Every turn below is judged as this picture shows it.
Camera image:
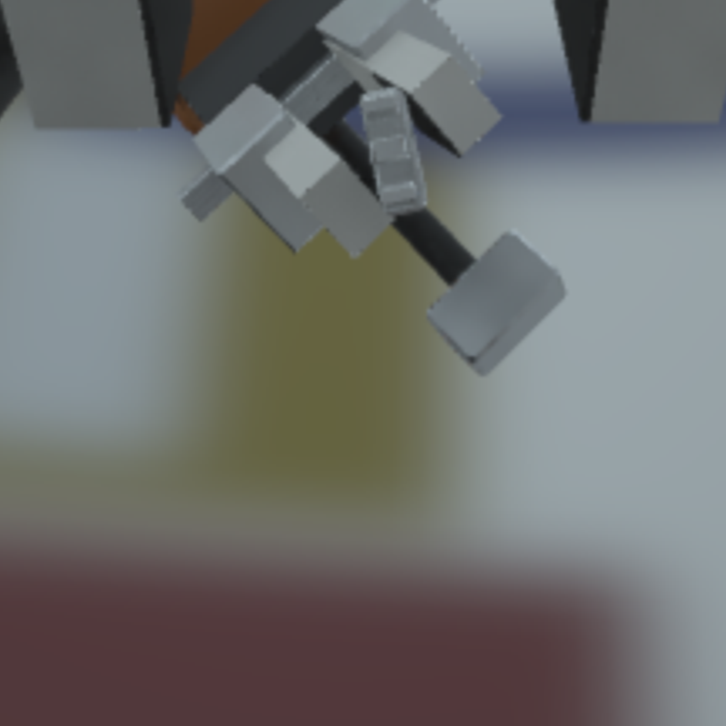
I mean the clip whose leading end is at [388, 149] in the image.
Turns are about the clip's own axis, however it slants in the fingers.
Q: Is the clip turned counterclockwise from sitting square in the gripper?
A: no
